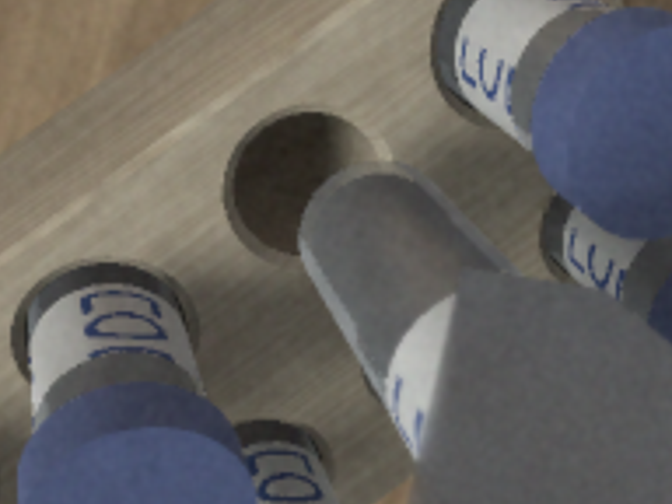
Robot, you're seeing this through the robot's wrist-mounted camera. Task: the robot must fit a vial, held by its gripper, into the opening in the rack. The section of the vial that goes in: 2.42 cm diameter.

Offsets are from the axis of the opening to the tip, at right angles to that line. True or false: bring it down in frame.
False
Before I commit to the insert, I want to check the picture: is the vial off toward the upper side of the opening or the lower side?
It's off toward the lower side in the picture.
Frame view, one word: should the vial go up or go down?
up
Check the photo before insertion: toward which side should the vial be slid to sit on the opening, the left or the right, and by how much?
The left, 5.3 mm
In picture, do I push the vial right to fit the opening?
No
